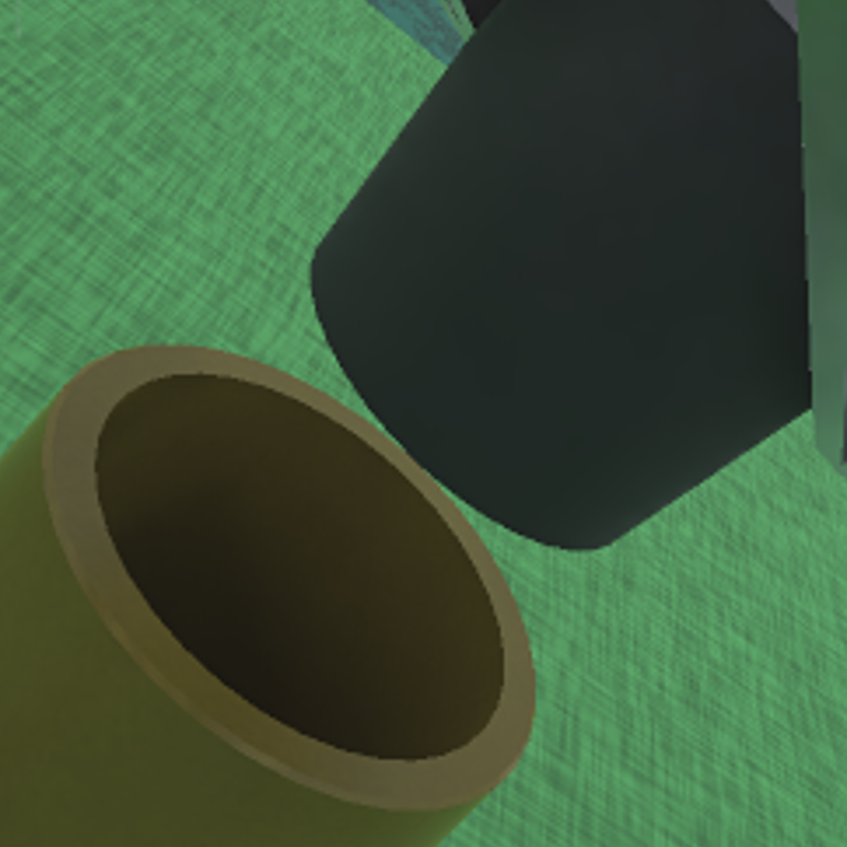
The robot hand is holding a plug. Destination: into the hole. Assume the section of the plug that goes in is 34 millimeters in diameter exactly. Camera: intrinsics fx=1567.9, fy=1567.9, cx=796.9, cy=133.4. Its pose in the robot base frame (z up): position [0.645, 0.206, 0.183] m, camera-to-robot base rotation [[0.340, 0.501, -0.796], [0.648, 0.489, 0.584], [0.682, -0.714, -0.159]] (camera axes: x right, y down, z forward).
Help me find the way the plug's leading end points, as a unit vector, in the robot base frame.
[-0.04, -0.02, -1.00]
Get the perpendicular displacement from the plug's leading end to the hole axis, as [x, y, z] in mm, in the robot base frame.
[0.2, -0.3, 0.0]
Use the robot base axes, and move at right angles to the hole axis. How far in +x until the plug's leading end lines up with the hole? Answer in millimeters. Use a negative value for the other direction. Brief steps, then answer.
Move right ≈ -0.1 mm, along [0.56, 0.83, 0.00]
Move away from the camera ≈ -0.3 mm, along [-0.83, 0.56, 0.00]
x: -0.1 × 0.56 + -0.3 × -0.83 = 0.2 mm
Answer: 0.2
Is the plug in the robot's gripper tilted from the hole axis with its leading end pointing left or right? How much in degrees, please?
Left, 3 degrees
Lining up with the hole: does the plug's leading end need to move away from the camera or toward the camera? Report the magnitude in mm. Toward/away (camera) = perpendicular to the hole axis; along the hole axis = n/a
Toward, 0.3 mm
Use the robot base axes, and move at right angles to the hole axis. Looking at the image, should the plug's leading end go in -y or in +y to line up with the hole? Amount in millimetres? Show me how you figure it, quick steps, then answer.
Move right ≈ -0.1 mm, along [0.56, 0.83, 0.00]
Move away from the camera ≈ -0.3 mm, along [-0.83, 0.56, 0.00]
y: -0.1 × 0.83 + -0.3 × 0.56 = -0.3 mm
Answer: -y, 0.3 mm
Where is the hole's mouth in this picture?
(315, 552)
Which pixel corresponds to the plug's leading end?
(480, 380)
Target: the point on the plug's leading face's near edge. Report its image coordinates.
(409, 455)
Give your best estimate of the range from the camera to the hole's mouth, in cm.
12.1 cm
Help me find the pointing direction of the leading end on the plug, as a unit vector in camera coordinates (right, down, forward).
[-0.71, 0.68, 0.18]
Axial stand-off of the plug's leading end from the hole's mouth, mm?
17.8 mm
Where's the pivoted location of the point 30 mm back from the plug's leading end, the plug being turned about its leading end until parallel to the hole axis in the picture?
(772, 70)
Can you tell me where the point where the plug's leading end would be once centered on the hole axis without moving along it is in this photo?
(477, 380)
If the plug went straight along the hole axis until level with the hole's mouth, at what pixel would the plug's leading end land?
(318, 552)
